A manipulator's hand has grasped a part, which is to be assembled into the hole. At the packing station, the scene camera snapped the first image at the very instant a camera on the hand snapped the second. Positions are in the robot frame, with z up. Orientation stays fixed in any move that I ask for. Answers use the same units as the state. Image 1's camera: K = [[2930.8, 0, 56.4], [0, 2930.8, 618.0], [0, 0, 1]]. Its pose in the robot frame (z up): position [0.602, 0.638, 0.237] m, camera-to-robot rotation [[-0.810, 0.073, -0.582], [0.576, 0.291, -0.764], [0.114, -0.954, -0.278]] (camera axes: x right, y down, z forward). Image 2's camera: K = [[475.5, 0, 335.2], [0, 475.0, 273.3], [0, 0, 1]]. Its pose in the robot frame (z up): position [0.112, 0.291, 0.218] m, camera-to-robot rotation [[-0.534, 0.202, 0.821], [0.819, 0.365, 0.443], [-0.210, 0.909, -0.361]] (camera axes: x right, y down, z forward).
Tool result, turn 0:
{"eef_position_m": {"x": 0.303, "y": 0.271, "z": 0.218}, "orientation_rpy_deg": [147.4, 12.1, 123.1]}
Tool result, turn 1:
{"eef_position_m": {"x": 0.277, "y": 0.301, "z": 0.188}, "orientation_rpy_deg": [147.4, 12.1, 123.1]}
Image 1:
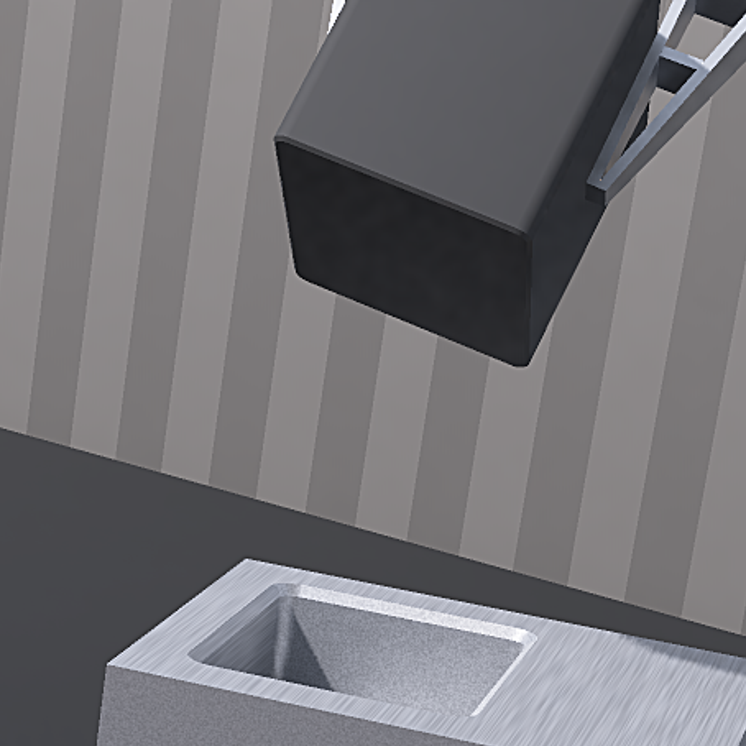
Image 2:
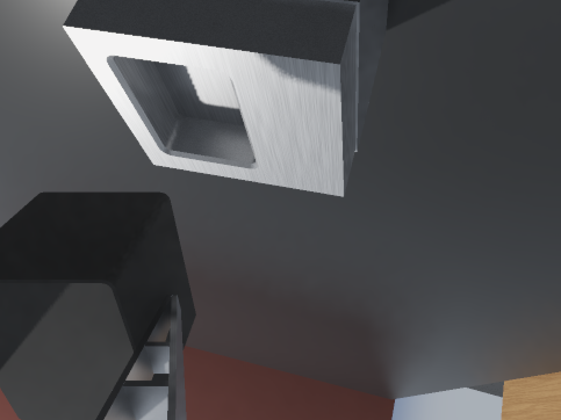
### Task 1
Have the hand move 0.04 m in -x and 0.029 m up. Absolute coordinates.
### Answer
{"x": 0.237, "y": 0.301, "z": 0.217}
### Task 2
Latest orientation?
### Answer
[147.4, 12.1, 123.1]
